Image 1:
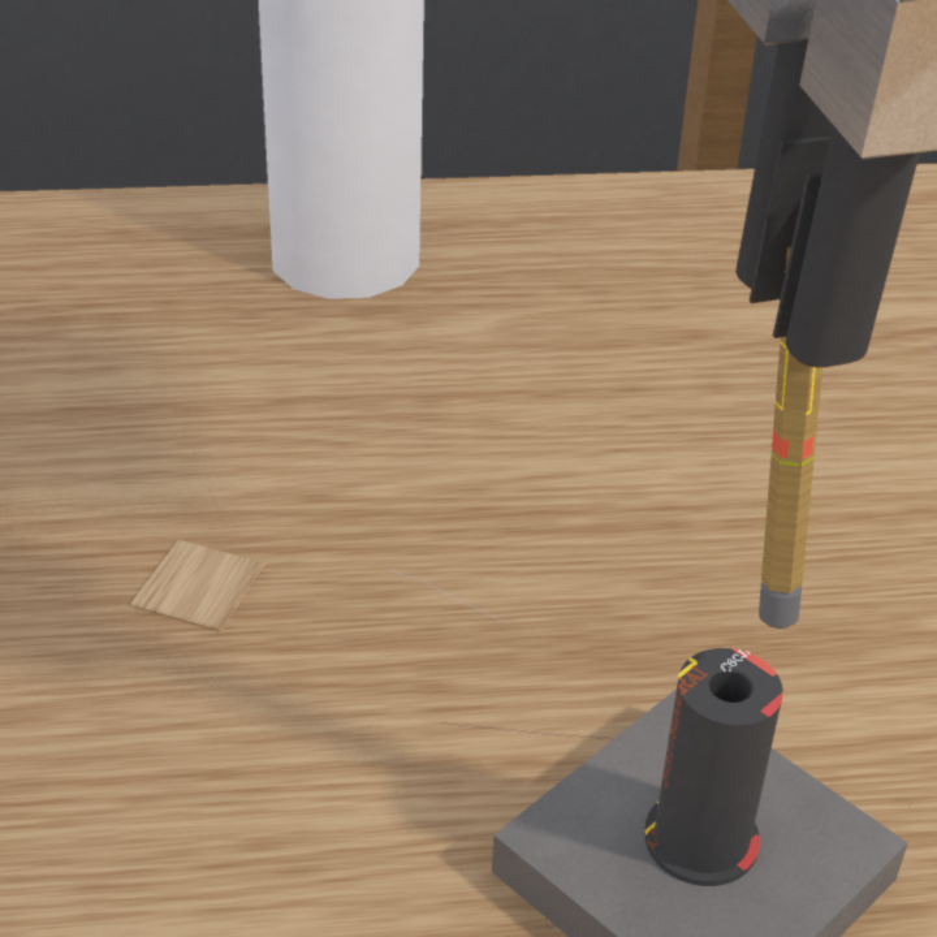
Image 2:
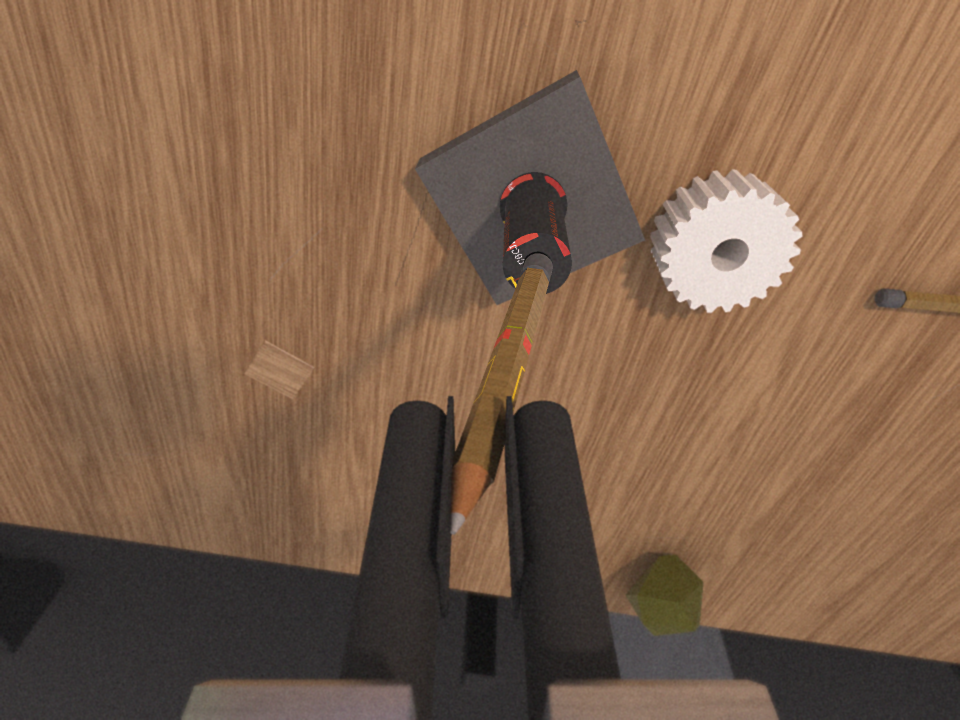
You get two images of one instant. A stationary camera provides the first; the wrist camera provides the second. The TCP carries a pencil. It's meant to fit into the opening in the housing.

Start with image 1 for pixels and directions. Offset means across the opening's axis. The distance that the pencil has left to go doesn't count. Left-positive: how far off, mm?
-6 mm
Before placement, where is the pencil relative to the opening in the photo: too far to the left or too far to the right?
It's too far to the right.
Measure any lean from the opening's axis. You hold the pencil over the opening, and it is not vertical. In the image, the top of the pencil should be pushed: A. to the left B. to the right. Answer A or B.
B
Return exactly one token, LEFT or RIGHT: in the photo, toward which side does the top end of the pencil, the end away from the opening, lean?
LEFT
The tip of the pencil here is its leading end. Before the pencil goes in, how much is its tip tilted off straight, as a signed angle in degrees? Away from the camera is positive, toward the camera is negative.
-8°
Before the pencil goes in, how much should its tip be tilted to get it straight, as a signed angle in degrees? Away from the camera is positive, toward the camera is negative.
+8°
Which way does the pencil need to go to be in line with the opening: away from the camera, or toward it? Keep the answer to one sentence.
It needs to go toward the camera.
